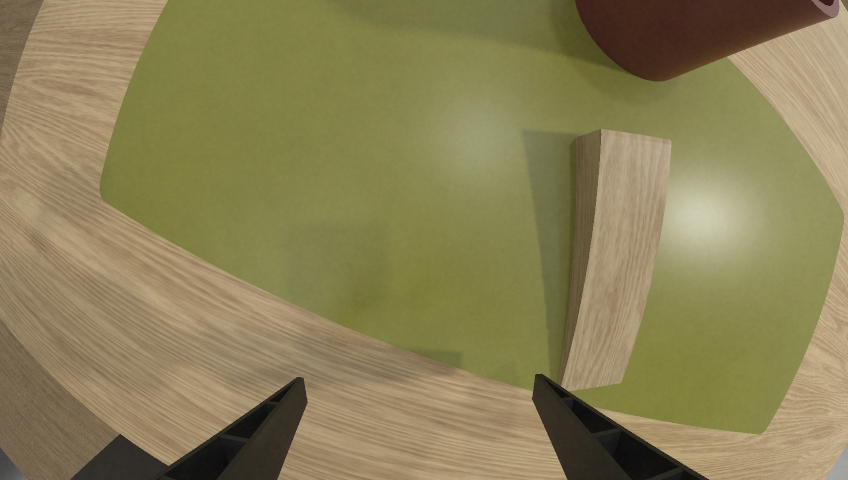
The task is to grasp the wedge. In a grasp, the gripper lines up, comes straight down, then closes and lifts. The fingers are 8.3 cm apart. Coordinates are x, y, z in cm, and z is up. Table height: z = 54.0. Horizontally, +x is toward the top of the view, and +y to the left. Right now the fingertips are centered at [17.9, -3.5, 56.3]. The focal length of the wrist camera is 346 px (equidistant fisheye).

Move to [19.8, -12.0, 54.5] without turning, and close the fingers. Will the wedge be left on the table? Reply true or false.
false

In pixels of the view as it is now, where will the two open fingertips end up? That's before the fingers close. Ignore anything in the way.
[528, 323] and [683, 306]

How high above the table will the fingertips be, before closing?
0.5 cm
